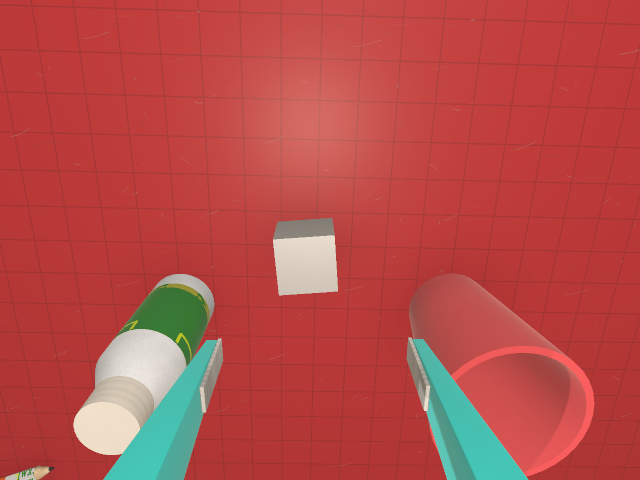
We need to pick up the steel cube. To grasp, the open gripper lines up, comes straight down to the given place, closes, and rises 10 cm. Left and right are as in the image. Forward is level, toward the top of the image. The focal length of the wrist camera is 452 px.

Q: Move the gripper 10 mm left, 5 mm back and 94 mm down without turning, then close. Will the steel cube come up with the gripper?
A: Yes.

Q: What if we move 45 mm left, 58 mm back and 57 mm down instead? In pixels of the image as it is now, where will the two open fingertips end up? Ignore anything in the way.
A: (166, 384) and (296, 383)

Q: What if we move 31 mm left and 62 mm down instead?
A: (185, 281) and (323, 281)

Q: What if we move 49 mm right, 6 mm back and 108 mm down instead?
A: (337, 258) and (451, 258)

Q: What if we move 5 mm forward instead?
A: (221, 336) and (408, 335)
